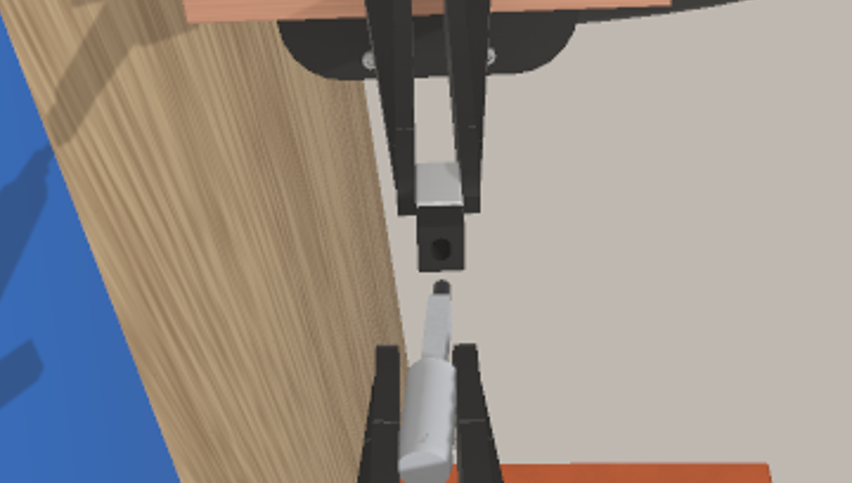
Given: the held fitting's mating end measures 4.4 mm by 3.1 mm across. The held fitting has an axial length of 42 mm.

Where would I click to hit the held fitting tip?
[442, 289]

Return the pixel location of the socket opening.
[441, 249]

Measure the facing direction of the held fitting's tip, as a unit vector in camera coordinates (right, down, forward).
[0.08, -0.71, 0.70]

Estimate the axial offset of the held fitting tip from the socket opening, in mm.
11.8

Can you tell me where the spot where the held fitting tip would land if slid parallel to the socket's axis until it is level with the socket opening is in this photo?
[440, 250]

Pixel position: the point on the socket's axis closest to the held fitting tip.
[443, 288]

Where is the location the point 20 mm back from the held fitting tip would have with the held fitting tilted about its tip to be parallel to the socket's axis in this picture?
[446, 365]

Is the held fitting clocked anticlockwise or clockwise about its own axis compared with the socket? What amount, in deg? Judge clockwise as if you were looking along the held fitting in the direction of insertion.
Unclear from this view: somewhere between 12 degrees clockwise and 16 degrees anticlockwise. I'd look again from closer, or from another side.

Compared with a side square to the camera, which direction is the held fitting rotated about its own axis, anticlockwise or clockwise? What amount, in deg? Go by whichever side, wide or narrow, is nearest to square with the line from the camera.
Hard to tell from this view: somewhere between 13 degrees clockwise and 16 degrees anticlockwise. A closer look or another angle would help.

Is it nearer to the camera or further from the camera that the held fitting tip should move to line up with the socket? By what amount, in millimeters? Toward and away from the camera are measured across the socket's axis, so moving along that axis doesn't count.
0.1 mm nearer

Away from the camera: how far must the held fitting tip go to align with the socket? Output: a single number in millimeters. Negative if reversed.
-0.1

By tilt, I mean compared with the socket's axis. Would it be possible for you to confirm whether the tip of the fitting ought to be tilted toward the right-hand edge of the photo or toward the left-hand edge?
It ought to be tilted toward the left-hand edge.

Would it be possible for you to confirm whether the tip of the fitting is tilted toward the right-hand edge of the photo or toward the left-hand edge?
It is tilted toward the right-hand edge.

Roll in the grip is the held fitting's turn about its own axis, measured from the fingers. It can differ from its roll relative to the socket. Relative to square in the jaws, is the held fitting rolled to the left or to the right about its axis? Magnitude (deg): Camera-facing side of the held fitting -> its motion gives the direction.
Can't tell exactly from this view: somewhere between 22 degrees left and 7 degrees right. I'd look again from closer, or from another side.

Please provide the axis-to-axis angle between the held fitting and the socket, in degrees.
6

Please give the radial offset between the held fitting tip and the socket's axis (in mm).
0.2
